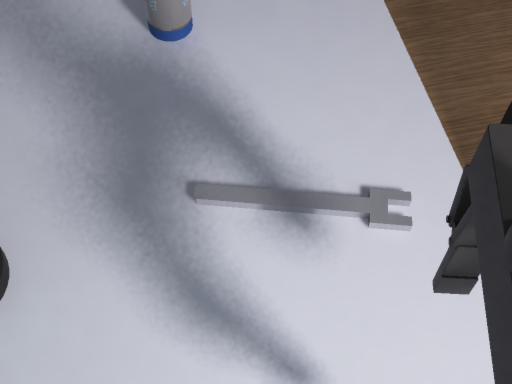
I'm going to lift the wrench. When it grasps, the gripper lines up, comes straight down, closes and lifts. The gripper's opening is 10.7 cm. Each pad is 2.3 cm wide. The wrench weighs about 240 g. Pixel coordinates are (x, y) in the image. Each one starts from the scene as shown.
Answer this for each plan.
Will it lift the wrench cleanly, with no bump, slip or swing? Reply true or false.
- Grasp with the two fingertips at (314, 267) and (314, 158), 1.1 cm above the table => false
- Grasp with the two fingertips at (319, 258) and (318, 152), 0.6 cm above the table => true
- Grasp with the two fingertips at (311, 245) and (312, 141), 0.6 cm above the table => true
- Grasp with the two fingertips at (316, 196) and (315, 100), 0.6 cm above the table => false
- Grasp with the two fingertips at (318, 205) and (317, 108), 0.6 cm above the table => false
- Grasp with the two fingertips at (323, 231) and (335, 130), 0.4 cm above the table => true
